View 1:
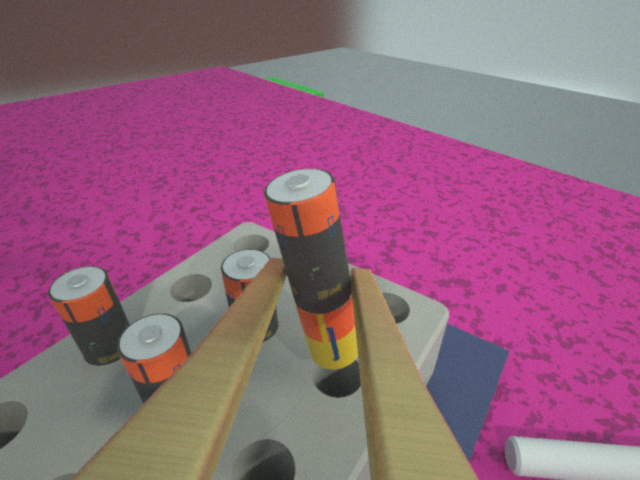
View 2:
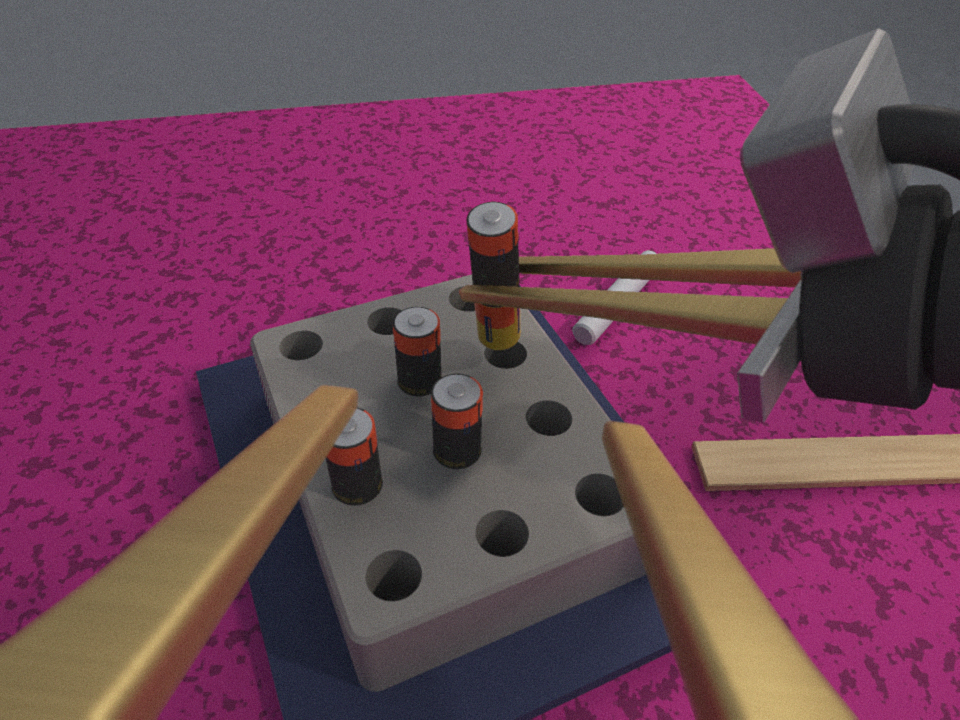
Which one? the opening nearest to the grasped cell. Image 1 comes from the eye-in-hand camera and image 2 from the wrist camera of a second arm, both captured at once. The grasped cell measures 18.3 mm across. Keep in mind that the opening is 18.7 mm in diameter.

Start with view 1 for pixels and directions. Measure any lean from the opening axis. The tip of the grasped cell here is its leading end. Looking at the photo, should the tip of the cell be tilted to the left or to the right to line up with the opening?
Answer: To the left.

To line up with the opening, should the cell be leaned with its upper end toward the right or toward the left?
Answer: Its upper end should be leaned toward the right.

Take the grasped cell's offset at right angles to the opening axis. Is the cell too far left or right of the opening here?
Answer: left

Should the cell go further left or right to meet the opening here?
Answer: right

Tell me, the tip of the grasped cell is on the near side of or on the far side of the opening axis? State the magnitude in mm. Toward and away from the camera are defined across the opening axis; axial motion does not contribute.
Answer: 3.0 mm to the far side

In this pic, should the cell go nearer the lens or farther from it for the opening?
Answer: Nearer

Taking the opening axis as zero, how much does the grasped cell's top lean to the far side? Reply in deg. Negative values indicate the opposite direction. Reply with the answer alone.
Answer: -1
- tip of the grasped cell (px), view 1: (335, 347)
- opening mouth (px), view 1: (337, 374)
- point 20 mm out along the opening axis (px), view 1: (338, 337)
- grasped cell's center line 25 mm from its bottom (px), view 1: (323, 296)
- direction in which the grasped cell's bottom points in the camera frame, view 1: [0.16, 0.80, 0.58]
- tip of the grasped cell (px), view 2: (499, 333)
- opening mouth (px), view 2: (505, 353)
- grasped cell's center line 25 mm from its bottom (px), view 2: (496, 294)
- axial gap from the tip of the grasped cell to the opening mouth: 11.0 mm
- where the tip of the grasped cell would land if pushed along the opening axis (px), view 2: (498, 352)
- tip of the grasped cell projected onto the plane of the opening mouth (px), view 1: (334, 366)

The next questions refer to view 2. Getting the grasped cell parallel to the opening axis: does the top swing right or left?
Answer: right

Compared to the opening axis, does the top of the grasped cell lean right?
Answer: no
